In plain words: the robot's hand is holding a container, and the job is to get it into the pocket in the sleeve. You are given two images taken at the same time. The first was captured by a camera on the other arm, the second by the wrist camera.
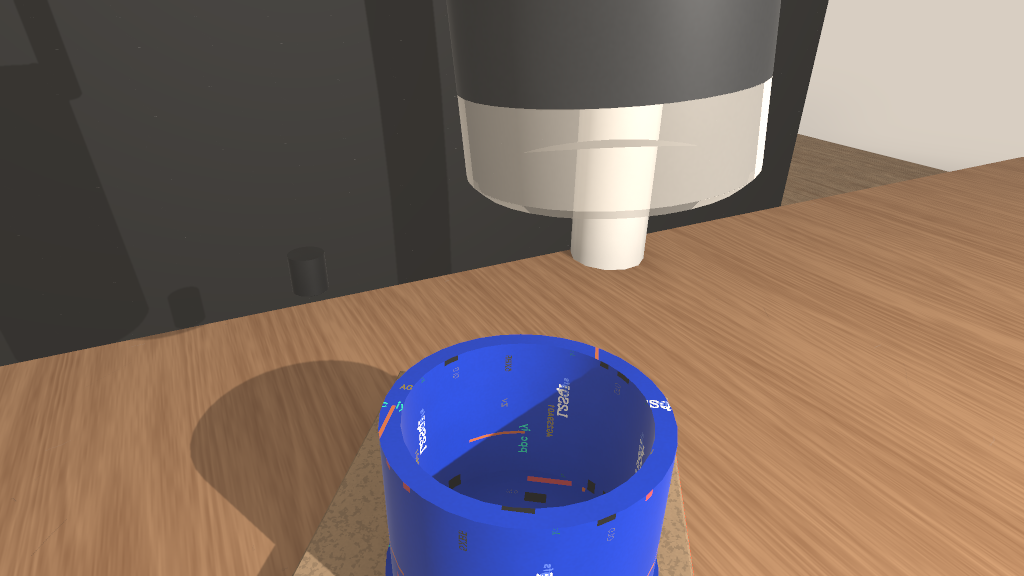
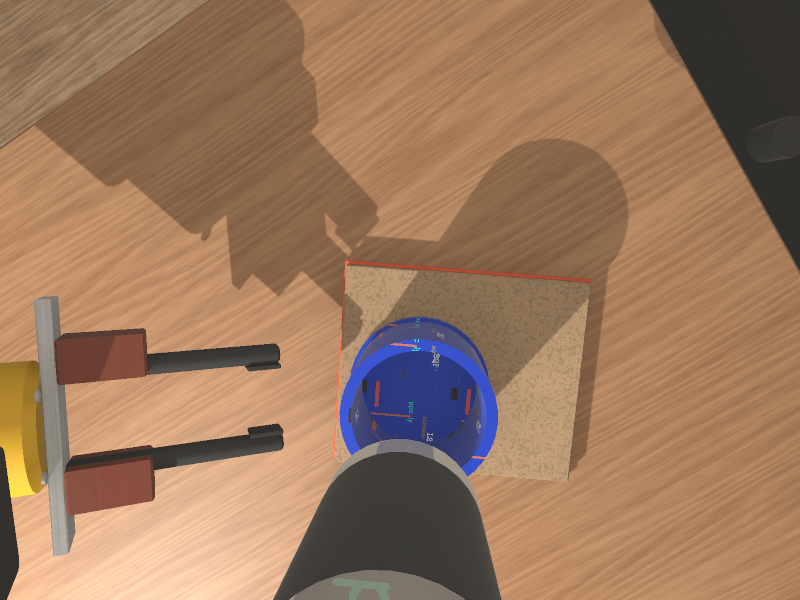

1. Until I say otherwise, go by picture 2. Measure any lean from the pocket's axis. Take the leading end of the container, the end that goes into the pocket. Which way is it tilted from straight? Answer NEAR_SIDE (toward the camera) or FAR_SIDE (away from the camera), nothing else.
FAR_SIDE
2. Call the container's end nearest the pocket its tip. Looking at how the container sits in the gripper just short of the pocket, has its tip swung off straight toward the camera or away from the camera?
Its tip has swung 6° away from the camera.
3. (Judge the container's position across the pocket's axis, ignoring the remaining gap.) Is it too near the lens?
No
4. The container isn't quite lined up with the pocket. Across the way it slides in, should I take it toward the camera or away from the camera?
toward
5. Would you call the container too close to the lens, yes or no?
No
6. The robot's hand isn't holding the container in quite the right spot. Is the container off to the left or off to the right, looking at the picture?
It's off to the left.
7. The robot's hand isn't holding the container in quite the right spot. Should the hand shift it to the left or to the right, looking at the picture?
It should shift it to the right.
